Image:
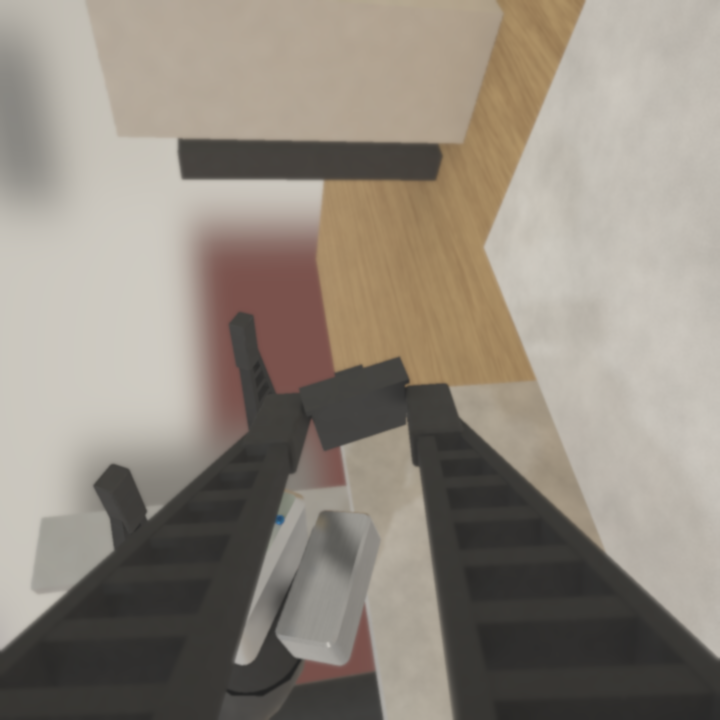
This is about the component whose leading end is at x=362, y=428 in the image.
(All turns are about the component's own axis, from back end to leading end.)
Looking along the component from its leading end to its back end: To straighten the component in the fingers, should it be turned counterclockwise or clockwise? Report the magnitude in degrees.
16° counterclockwise
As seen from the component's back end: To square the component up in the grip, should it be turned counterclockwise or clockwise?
Clockwise
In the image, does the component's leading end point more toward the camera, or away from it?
Away
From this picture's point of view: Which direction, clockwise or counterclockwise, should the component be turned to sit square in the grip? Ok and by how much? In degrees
16° clockwise
